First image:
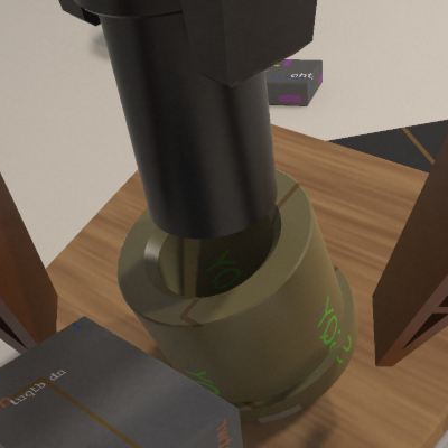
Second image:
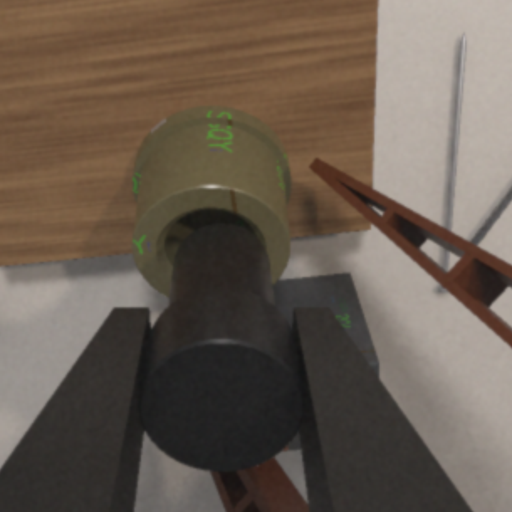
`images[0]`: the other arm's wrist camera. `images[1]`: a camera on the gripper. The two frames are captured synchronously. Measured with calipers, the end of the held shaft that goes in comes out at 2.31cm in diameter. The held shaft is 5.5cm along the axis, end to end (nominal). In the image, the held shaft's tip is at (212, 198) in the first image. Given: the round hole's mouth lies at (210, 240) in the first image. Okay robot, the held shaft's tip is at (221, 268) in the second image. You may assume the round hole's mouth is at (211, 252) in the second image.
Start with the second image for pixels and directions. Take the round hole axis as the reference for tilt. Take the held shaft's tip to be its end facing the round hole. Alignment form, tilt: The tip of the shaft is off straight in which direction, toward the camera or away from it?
The tip is off straight by 15° away from the camera.
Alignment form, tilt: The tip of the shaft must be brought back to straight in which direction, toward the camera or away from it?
The tip must be brought back 15° toward the camera.
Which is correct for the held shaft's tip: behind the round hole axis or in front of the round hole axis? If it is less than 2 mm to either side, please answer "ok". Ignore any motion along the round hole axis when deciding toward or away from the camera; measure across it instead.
In front
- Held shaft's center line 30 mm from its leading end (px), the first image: (181, 21)
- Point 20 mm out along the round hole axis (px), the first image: (168, 159)
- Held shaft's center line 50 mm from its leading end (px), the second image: (221, 392)
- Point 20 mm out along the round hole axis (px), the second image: (210, 308)
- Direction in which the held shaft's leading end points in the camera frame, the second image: [0.00, -0.53, 0.85]
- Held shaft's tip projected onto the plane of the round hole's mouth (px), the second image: (221, 243)
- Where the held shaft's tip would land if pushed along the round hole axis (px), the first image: (230, 235)
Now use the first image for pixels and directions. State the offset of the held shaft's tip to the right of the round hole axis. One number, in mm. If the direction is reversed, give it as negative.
4
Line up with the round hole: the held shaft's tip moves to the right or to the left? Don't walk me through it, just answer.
Left
